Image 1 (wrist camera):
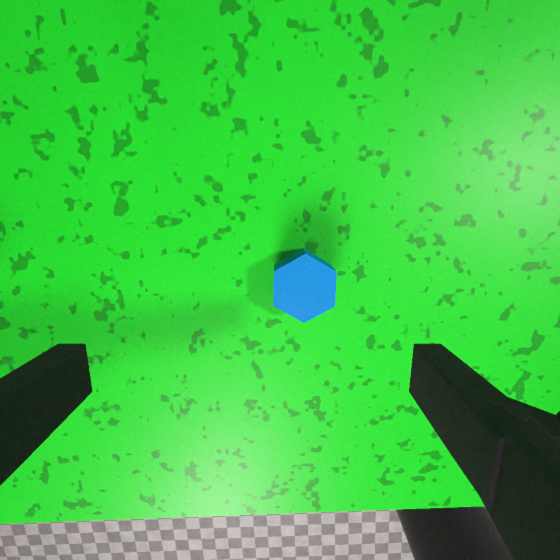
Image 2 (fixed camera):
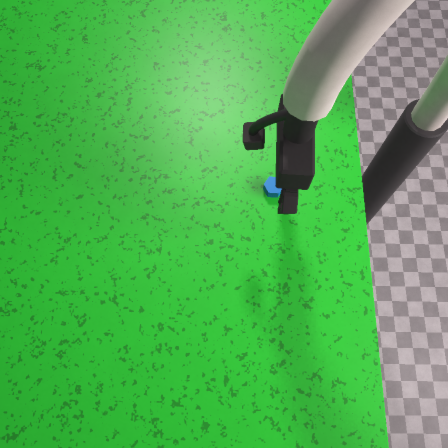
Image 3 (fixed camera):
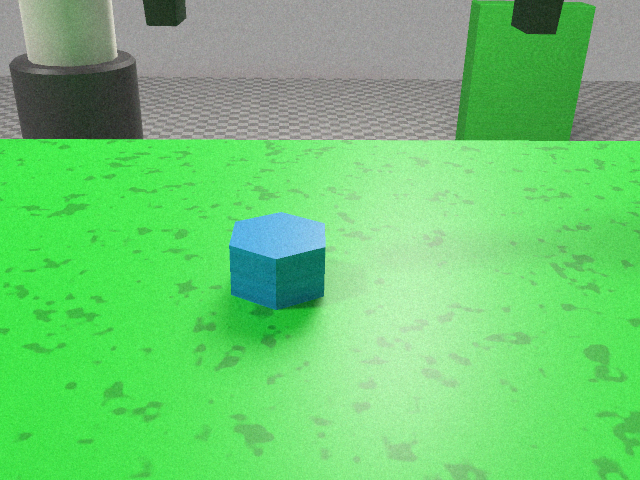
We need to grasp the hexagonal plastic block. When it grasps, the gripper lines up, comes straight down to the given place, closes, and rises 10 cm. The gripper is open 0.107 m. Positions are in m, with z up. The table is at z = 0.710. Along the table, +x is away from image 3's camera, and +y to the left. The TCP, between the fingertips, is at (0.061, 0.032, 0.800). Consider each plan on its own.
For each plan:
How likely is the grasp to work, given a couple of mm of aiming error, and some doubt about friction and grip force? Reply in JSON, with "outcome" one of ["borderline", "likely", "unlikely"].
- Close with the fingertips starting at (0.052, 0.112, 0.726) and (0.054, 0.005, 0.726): {"outcome": "likely"}
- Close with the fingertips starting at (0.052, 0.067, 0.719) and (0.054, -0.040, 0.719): {"outcome": "unlikely"}
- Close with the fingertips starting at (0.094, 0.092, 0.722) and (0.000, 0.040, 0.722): {"outcome": "likely"}
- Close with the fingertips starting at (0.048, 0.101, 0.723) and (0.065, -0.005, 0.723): {"outcome": "likely"}
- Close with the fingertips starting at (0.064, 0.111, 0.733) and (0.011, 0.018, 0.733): {"outcome": "unlikely"}
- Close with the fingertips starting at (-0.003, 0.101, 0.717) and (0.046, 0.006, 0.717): {"outcome": "unlikely"}
